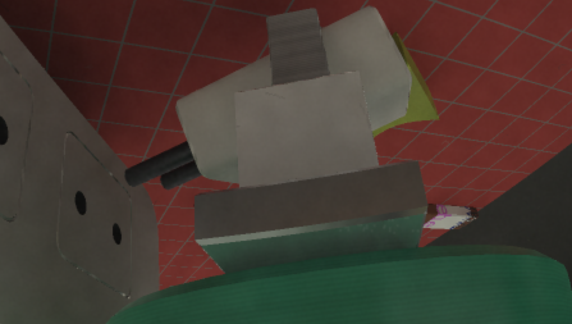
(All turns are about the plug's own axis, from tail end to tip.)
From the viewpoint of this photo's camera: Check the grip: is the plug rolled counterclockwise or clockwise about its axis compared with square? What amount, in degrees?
Counterclockwise, 21°
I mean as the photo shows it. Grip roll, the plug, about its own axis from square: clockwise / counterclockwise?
Counterclockwise
